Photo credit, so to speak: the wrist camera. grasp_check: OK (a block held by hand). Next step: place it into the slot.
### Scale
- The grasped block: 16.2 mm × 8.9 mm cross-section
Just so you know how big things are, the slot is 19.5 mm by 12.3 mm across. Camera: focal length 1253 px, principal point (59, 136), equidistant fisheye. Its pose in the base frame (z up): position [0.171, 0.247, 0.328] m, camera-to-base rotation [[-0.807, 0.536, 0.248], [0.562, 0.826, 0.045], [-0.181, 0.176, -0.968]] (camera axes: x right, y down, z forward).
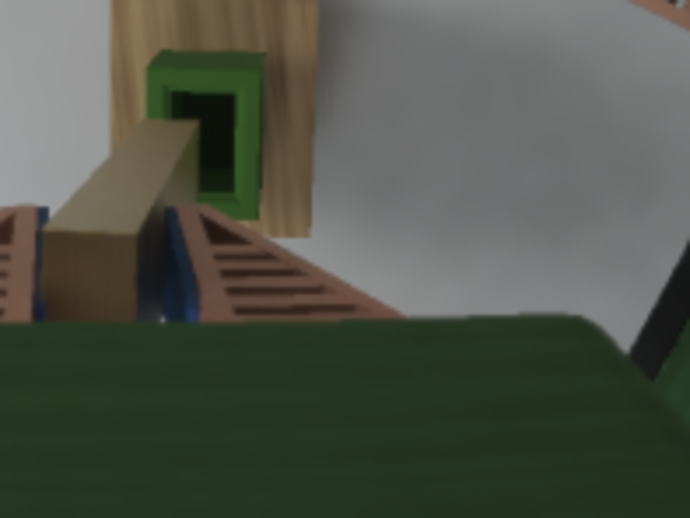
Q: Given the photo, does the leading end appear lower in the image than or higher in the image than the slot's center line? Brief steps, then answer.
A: Leading end at (169, 171), slot at (202, 144)
Gap along the axis ≈ 42.3 mm
Pushed straight in, it lands at (190, 126)
Its miss has a component of 17.7 px toward the top of the picture
Scale that way ≈ 5.16 px/mm
Offset = 17.7 / 5.16 = 3.4 mm
So: Higher
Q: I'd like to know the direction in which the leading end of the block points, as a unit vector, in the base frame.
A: [0.02, 0.03, -1.00]
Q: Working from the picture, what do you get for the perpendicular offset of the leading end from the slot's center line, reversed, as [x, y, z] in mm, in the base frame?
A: [0.0, 4.2, 0.0]
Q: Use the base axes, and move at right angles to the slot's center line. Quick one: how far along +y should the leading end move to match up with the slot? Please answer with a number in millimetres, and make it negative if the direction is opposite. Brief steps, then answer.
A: Move right ≈ 2.4 mm, along [-0.82, 0.57, 0.00]
Move toward the bottom of the picture ≈ 3.4 mm, along [0.57, 0.82, 0.00]
y: 2.4 × 0.57 + 3.4 × 0.82 = 4.2 mm
So: +4.2
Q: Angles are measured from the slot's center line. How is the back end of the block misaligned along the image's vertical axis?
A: Tilted up
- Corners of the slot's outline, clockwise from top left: (171, 92), (235, 94), (233, 195), (169, 193)
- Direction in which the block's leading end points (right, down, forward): [0.18, -0.14, 0.97]
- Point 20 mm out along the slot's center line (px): (194, 164)
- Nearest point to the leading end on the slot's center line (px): (184, 192)
